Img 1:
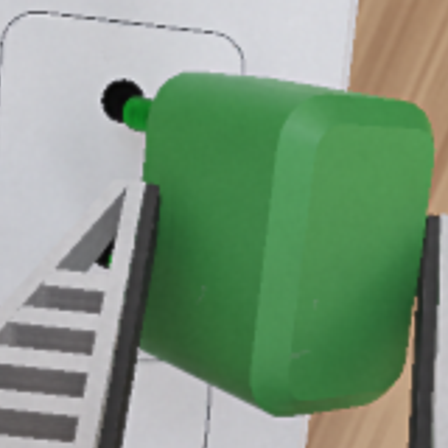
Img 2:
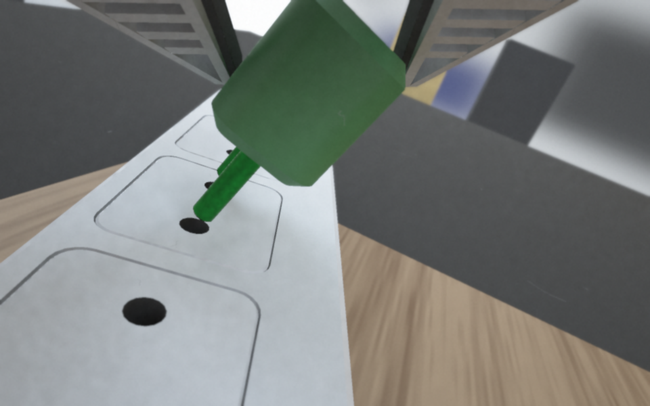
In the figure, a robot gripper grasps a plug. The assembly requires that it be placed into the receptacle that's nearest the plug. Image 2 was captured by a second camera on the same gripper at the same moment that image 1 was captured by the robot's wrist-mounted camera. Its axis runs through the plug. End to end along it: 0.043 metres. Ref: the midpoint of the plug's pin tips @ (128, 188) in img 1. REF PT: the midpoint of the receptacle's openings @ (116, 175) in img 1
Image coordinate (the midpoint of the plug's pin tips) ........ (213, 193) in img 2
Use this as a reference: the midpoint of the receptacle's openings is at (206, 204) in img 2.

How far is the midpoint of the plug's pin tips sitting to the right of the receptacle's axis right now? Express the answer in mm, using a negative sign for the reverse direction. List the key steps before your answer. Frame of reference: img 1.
Leading end at (128, 188), receptacle at (116, 175)
Gap along the axis ≈ 3.5 mm
Pushed straight in, it lands at (123, 184)
Its miss has a component of 5.9 px to the right
Scale that way ≈ 7.74 px/mm
Offset = 5.9 / 7.74 = 0.8 mm
So: 0.8
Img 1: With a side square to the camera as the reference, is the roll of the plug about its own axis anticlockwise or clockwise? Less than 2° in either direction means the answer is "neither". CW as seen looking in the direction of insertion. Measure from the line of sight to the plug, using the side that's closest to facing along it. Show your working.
Across its leading end, its midline runs from (119, 277) to (137, 96)
Square to the camera, that would run from (100, 275) to (156, 100)
So it's rolled about 15° anticlockwise
So: anticlockwise
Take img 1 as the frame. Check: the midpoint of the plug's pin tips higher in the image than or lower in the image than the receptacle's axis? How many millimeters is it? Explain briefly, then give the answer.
Leading end at (128, 188), receptacle at (116, 175)
Gap along the axis ≈ 3.5 mm
Pushed straight in, it lands at (123, 184)
Its miss has a component of 9.4 px toward the bottom of the picture
Scale that way ≈ 7.71 px/mm
Offset = 9.4 / 7.71 = 1.2 mm
So: 1.2 mm lower
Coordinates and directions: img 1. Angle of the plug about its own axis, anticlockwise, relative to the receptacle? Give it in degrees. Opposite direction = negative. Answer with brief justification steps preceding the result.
Across its leading end, its midline runs from (119, 277) to (137, 96)
Matched to the receptacle, that would run from (119, 277) to (137, 96)
So it's rolled about 0°
So: 0
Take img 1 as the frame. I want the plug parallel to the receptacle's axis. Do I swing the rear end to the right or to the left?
left
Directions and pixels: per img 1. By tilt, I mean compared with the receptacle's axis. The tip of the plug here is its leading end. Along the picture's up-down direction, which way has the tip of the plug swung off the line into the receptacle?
Upward
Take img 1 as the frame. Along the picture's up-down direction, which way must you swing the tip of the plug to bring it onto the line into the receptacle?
Downward
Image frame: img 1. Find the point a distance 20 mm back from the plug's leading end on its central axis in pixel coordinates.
(222, 218)
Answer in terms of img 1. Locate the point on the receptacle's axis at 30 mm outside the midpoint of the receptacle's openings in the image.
(167, 212)
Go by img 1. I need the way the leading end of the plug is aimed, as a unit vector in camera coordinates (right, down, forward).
[-0.65, -0.21, 0.73]
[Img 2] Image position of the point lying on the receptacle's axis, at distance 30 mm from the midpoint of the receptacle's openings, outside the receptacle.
(245, 64)
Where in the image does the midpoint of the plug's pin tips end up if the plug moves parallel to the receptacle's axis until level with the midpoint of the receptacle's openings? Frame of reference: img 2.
(209, 208)
